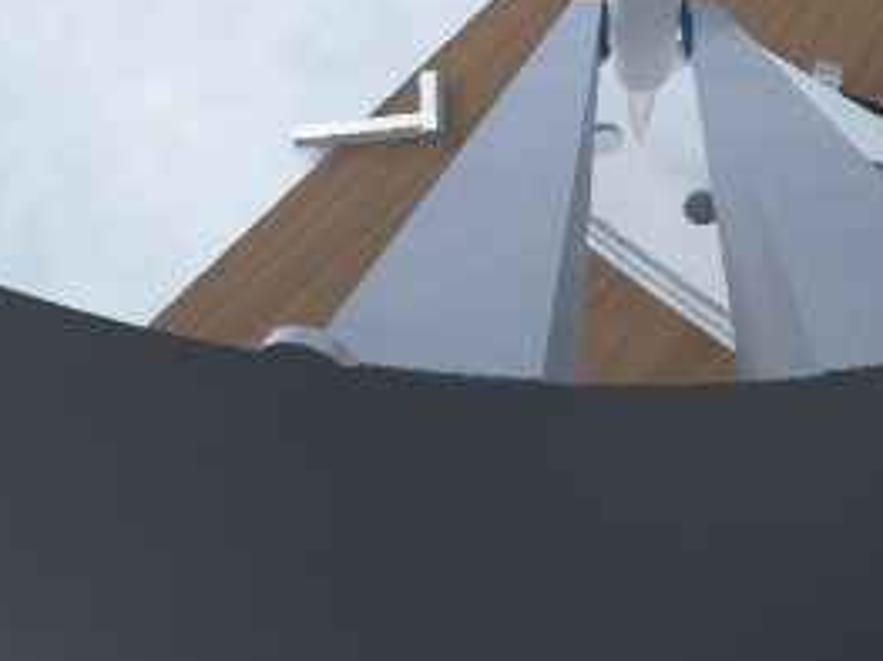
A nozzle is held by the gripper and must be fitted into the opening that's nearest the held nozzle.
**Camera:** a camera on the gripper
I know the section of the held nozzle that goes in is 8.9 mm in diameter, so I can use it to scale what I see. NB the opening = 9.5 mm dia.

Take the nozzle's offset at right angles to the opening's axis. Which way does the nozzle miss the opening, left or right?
right
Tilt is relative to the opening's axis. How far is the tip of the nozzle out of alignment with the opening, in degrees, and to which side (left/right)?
3 degrees, left
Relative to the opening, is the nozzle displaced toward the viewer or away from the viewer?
Toward the viewer
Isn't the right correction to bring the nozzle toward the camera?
No
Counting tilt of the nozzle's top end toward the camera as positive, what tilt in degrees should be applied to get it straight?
-5°
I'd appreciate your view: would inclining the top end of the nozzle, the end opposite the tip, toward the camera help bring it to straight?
No
